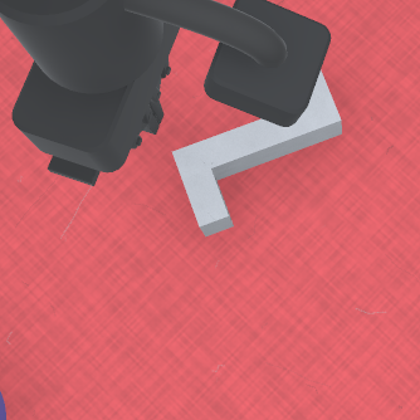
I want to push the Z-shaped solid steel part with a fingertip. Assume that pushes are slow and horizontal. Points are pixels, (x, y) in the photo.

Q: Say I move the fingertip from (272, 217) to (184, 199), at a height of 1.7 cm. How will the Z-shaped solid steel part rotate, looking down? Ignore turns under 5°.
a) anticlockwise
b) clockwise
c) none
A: b
